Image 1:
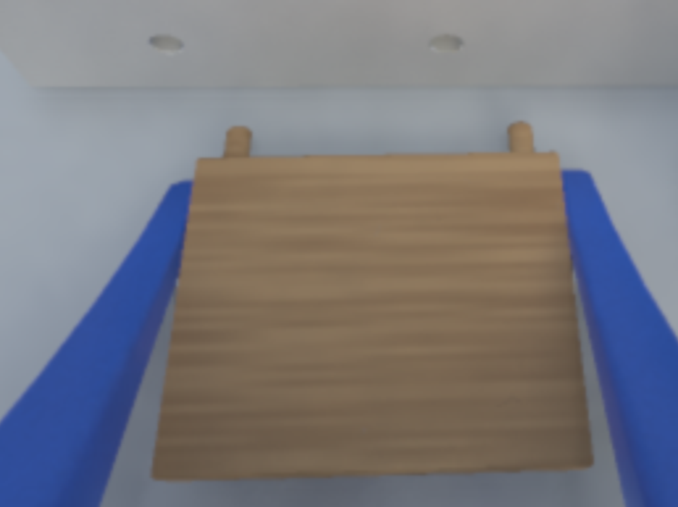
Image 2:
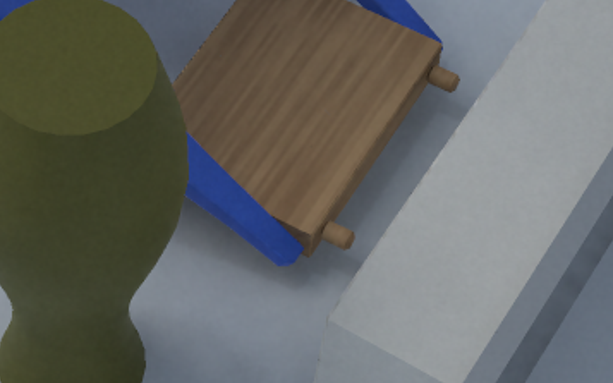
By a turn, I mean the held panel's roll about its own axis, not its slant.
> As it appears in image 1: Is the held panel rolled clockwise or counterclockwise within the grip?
clockwise
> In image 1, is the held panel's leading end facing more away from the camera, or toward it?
away
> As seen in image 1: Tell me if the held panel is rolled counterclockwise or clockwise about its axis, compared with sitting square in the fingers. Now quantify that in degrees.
2° clockwise
